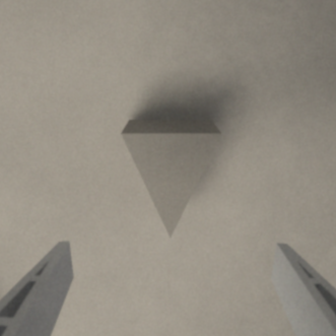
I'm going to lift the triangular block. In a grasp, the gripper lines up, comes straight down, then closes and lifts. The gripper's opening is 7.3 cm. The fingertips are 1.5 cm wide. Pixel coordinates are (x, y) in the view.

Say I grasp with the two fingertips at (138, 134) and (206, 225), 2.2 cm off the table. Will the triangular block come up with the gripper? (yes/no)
no
